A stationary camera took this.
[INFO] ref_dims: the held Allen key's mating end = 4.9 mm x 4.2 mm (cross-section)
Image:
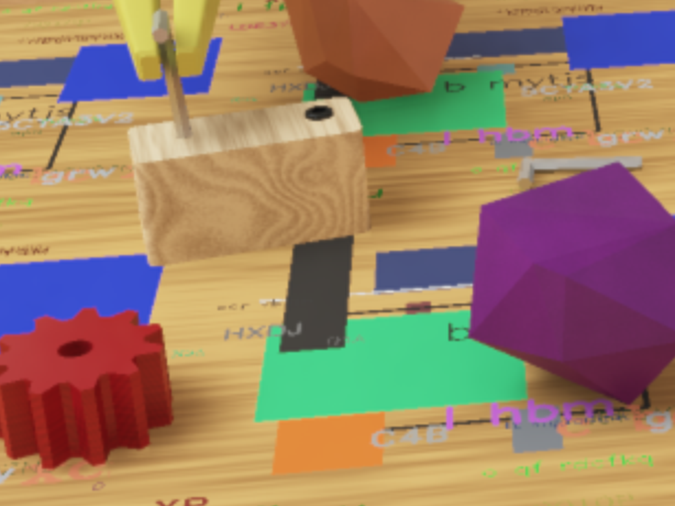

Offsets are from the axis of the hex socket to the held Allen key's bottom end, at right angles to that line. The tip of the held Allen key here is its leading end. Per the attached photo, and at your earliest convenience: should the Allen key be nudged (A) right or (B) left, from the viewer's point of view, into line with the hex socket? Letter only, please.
A
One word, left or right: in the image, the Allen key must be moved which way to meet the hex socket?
right
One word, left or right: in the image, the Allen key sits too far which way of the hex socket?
left
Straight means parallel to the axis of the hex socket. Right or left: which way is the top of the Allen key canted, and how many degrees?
Left, 4 degrees
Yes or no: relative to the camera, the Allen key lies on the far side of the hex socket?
No
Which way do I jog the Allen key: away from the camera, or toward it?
away
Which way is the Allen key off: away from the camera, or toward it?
toward
